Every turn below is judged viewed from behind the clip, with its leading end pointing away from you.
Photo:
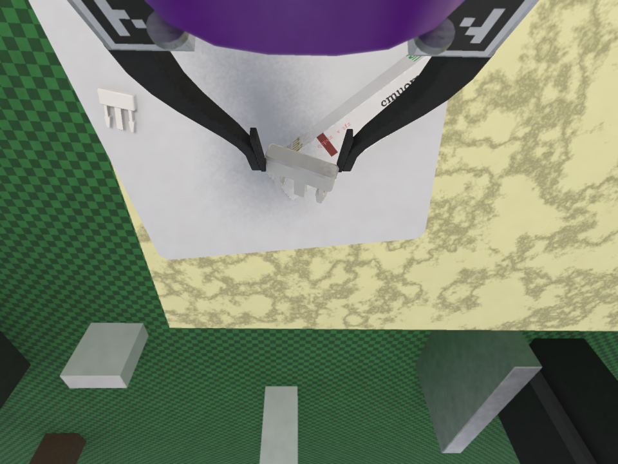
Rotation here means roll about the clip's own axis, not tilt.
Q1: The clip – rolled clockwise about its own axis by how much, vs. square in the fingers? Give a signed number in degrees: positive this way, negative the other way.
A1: 19
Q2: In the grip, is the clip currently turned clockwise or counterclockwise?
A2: Clockwise
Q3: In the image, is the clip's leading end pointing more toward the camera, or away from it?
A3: Away
